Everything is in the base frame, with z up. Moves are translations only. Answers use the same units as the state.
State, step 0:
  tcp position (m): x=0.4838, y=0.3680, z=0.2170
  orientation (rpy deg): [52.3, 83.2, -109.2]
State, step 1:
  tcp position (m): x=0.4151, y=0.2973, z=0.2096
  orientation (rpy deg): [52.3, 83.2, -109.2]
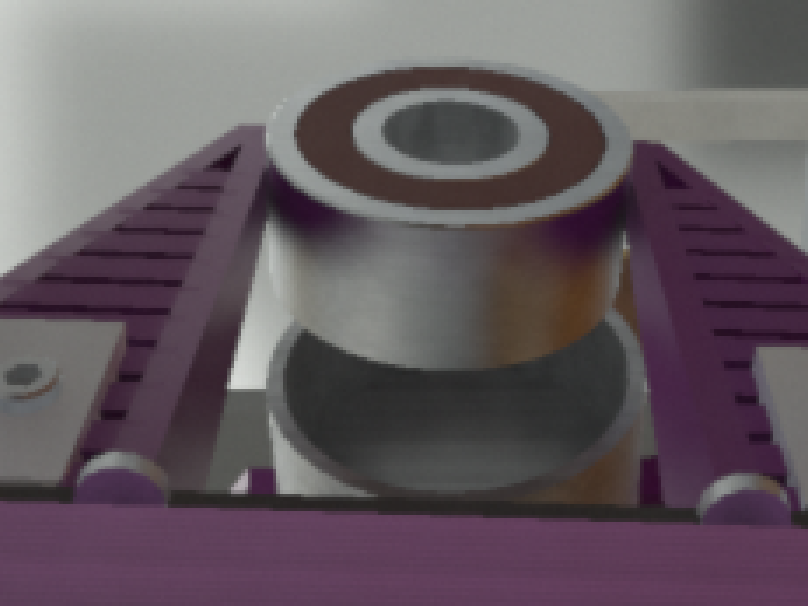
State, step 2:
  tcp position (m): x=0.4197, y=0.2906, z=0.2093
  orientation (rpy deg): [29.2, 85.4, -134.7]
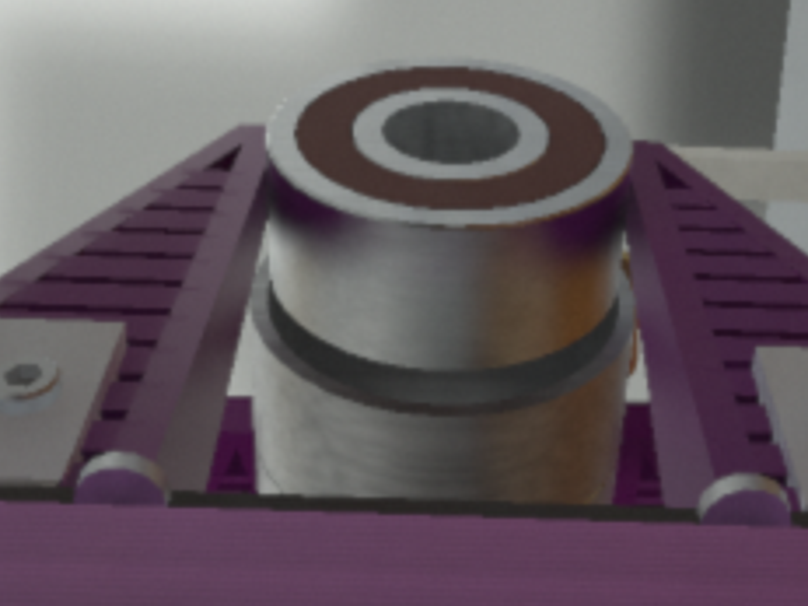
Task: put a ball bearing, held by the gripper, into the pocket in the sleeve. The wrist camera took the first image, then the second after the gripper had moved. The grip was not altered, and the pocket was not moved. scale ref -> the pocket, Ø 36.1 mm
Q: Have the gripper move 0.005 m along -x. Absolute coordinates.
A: x=0.4147, y=0.2906, z=0.2093

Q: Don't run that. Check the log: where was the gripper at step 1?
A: x=0.4151, y=0.2973, z=0.2096
